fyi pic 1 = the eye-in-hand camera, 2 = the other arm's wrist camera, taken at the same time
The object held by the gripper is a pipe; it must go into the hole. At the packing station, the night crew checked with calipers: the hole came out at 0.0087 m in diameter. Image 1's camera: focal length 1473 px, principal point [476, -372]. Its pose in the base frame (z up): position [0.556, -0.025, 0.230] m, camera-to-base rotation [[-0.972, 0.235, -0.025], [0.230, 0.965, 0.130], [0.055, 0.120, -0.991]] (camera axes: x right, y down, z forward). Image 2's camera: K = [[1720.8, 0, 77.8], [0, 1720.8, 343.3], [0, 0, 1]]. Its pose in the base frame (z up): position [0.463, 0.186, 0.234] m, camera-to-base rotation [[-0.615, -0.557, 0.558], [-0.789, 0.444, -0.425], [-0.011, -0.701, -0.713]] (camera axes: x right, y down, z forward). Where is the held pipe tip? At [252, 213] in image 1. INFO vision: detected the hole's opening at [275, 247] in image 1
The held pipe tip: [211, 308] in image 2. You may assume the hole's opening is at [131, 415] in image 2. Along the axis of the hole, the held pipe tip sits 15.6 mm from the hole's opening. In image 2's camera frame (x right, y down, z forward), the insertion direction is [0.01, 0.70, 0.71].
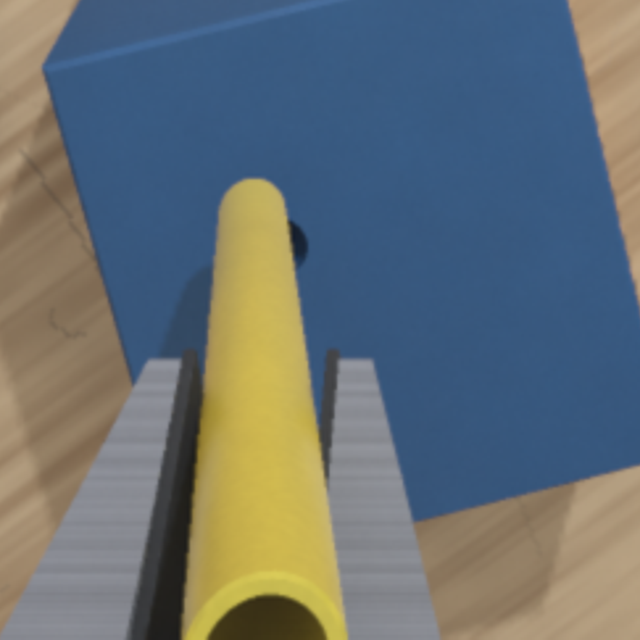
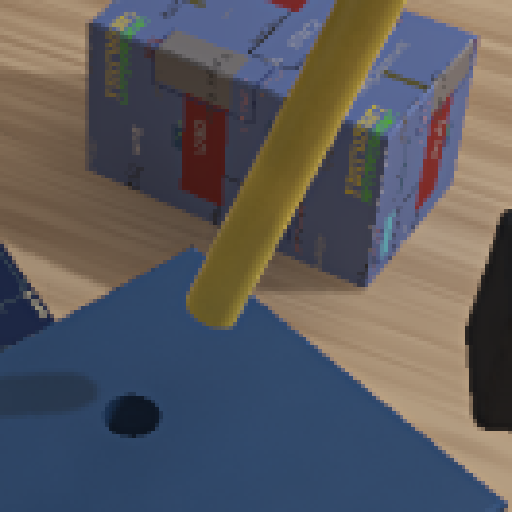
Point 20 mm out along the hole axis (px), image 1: [262, 336]
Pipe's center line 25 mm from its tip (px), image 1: [253, 257]
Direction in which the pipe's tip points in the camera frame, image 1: [-0.15, 0.20, 0.97]
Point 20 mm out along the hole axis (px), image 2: [133, 320]
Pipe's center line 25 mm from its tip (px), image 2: [278, 180]
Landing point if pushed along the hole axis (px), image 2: [206, 381]
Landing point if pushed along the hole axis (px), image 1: [263, 153]

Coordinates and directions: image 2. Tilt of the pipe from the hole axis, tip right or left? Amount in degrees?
19° left

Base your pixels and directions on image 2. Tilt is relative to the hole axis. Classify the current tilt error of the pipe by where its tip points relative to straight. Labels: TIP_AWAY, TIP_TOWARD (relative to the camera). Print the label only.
TIP_TOWARD

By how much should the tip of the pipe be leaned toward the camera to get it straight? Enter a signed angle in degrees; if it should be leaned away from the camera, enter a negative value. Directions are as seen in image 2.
-4°

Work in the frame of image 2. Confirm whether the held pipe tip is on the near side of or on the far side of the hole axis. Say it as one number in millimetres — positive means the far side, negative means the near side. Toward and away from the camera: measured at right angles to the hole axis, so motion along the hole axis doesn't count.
7.6

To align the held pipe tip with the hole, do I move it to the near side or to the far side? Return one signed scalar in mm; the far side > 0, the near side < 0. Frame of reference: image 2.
-7.6
